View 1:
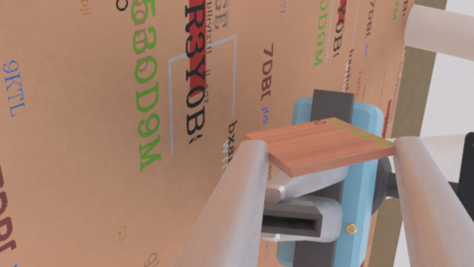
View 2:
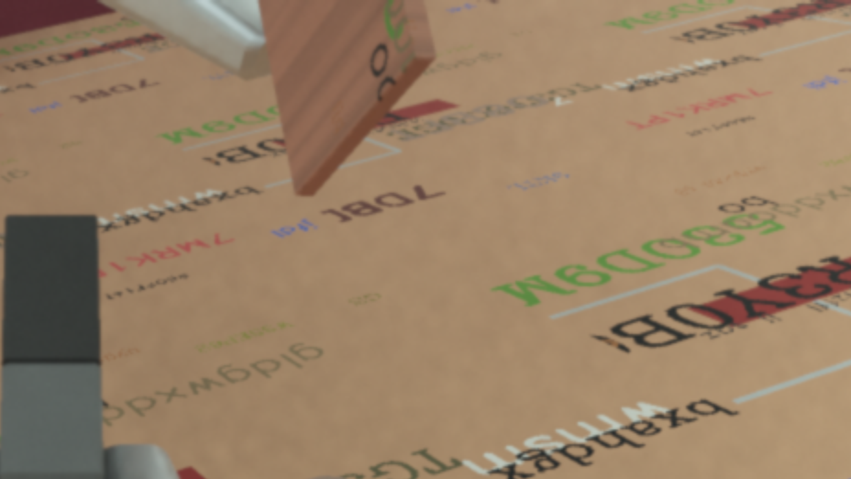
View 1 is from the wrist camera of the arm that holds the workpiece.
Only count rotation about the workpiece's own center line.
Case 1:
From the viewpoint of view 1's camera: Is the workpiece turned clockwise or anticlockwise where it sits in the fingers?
Anticlockwise
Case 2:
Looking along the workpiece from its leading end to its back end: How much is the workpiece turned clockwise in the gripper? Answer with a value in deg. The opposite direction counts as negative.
+3.6
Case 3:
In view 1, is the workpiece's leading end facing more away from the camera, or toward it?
Away
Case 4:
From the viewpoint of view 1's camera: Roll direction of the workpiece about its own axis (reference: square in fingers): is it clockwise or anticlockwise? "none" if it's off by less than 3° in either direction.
Anticlockwise
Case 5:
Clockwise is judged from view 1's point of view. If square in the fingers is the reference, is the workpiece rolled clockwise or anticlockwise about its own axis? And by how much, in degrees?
Anticlockwise, 3.6°
